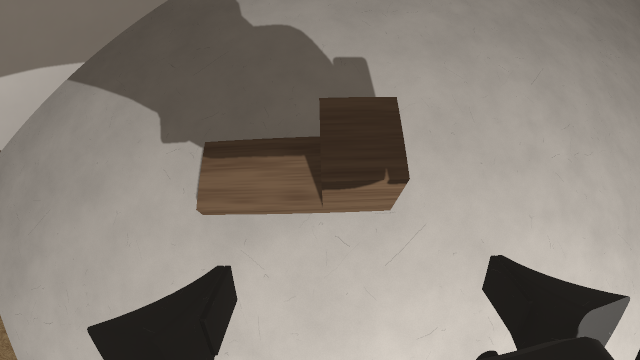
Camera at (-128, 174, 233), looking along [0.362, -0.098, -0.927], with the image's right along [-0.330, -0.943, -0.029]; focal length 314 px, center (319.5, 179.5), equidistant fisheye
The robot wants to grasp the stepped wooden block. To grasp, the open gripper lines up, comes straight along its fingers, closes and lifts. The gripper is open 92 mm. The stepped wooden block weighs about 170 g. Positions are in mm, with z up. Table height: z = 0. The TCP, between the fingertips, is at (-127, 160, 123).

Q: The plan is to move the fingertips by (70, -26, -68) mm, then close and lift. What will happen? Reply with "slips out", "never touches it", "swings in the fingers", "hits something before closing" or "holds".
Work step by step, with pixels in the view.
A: Open fingertips: (277, 167) and (422, 164)
Their height above the table: 55 mm
Way in: clear.
The fingers overlap it by 17 mm from their tips.
Width at the pads: 52 mm
Once gripped, the pads press on it head-on.
Weight: about 170 g
Center of mass: (327, 163)
The pads can hold that.
Answer: holds

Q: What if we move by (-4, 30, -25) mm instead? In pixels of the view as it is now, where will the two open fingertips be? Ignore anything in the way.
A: (192, 311) and (403, 313)

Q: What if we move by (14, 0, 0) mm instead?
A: (224, 245) and (471, 238)

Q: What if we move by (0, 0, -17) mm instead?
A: (246, 285) and (467, 276)

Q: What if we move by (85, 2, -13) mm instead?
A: (200, 115) and (387, 108)

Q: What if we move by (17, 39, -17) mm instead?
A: (157, 270) and (369, 275)

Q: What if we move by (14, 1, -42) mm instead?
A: (250, 261) and (435, 256)

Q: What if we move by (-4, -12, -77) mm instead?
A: (294, 290) and (446, 282)
